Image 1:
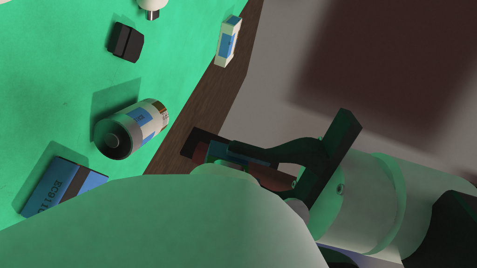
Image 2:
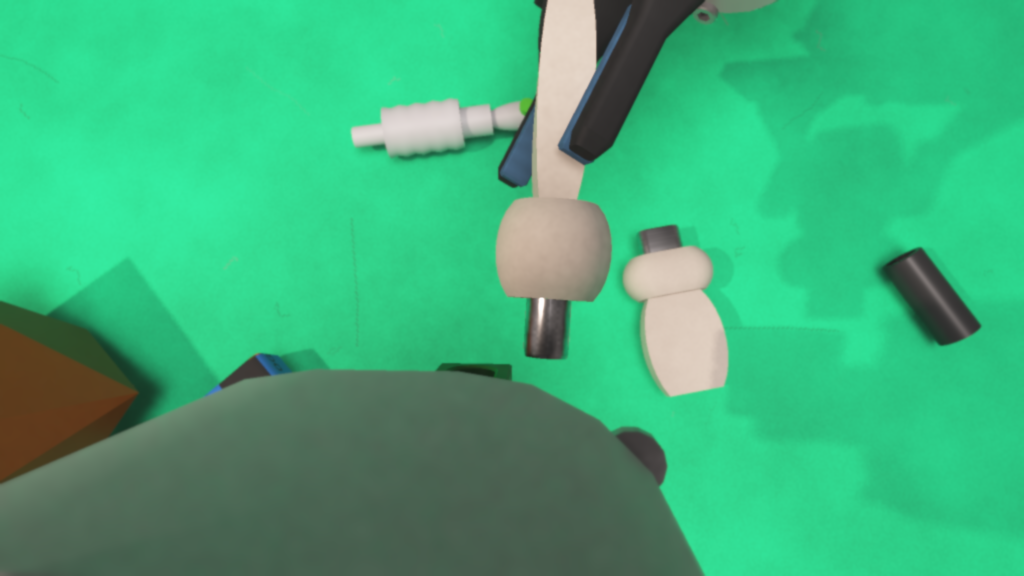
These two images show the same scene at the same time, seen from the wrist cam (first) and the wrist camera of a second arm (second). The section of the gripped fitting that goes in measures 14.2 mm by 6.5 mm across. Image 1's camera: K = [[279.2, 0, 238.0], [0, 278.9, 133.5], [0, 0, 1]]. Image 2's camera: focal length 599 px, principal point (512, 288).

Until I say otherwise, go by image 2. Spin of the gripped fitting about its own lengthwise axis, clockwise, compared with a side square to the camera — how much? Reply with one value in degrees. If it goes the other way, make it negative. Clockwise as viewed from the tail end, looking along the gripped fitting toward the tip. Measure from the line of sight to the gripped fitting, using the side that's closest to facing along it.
-3
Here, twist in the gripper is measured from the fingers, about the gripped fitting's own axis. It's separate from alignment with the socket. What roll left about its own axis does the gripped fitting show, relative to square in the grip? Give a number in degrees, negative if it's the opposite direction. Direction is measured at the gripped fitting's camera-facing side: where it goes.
18
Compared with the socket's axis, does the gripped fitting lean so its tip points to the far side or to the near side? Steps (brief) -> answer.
If it were straight, the gripped fitting would be seen about 81° from end-on
It's seen about 85° from end-on
Its tail end leans 85 - 81 = 4° to the far side, so its tip points to the near side
So: Near side
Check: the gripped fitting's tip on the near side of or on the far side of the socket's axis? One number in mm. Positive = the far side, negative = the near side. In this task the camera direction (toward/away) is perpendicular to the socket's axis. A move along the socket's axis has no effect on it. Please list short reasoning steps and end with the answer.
Image 2: tip at (544, 354), socket at (469, 374)
Image 1: tip at (228, 168), socket at (223, 183)
Let g be the gap along the axis, d the offset away from image 2's camera, and s the offset to the right in image 2
s ≈ 11.5 mm
In image 2 it looks 2.9 mm out along the axis: 0.98 g + 0.19 d - 0.01 s = 2.9
In image 1 it looks 1.6 mm across the axis (right is positive): -0.99 d + 0.16 s = 1.6
Solving: g = 3.0 mm, d = 0.2 mm
So: 0.2
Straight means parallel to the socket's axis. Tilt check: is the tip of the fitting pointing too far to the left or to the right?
left
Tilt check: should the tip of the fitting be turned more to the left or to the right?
right
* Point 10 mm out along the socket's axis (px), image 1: (221, 199)
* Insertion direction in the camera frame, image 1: [0.02, -0.51, 0.86]
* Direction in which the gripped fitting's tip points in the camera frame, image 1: [0.08, -0.45, 0.89]
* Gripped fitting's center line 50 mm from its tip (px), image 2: (564, 33)
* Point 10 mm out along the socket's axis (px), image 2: (469, 309)
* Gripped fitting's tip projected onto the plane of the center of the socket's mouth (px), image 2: (544, 374)
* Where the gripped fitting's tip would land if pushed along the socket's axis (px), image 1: (229, 163)
